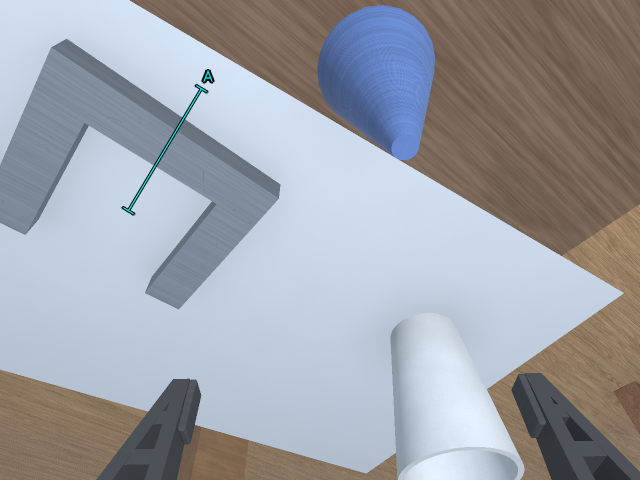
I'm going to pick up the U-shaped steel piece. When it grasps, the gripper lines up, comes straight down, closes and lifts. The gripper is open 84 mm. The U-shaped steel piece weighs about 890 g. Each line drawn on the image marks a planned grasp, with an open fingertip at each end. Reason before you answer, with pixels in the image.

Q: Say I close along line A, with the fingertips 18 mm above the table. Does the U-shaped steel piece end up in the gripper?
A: Open fingertips: (128, 210) and (201, 88)
Way in: clear.
Between the pads: nothing. They close 2 mm short of it.
Answer: No.
